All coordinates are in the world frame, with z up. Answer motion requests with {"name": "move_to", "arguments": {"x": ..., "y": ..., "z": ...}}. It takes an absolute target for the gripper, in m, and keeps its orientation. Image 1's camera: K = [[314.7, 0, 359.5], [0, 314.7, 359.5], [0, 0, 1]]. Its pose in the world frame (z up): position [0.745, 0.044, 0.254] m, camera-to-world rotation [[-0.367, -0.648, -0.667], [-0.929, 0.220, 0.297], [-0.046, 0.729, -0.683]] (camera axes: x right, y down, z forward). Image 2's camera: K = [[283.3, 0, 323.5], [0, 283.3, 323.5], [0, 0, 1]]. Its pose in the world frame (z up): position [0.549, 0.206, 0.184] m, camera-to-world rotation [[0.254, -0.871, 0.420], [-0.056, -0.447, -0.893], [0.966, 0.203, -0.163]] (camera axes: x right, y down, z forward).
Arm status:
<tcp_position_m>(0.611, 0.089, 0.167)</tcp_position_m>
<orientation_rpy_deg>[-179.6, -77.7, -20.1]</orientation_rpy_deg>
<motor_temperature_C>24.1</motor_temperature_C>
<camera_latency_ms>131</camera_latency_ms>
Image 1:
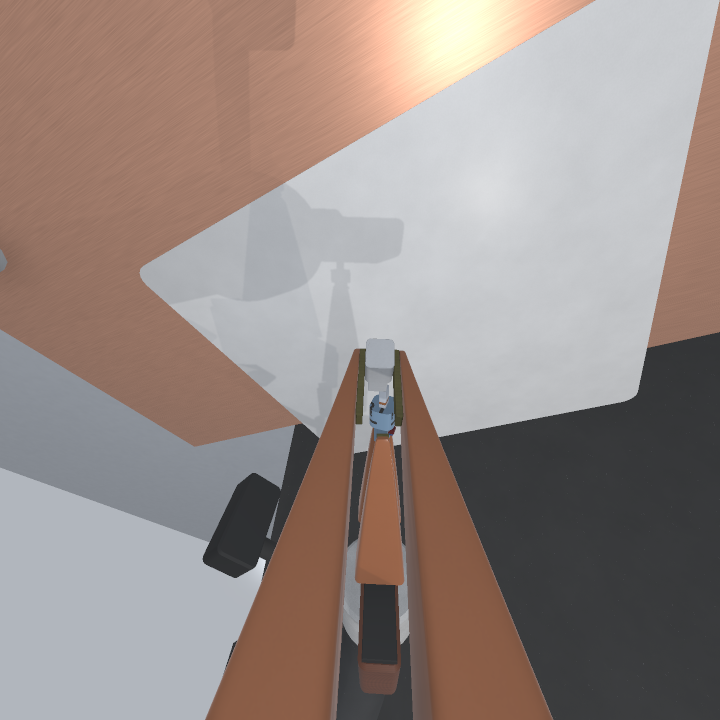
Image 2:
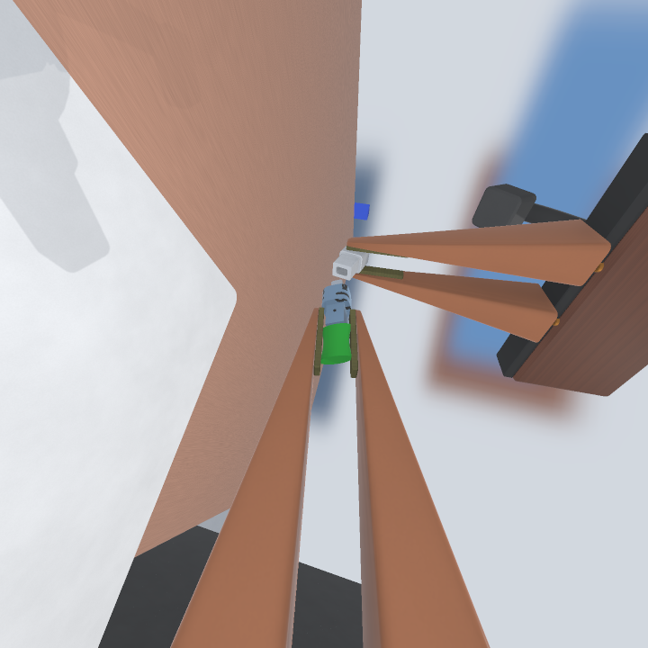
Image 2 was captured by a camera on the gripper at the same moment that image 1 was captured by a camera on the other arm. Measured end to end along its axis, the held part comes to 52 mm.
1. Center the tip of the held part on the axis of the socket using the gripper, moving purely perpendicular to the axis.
{"name": "move_to", "arguments": {"x": 0.612, "y": 0.092, "z": 0.166}}
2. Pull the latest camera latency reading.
131 ms
